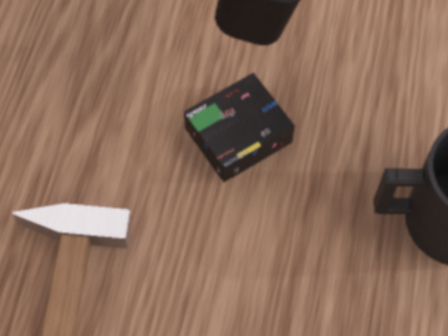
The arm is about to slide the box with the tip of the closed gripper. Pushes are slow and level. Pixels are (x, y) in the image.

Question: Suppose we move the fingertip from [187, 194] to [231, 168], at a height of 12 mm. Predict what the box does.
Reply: It slides, and turns counterclockwise by about 20° (seen from above).
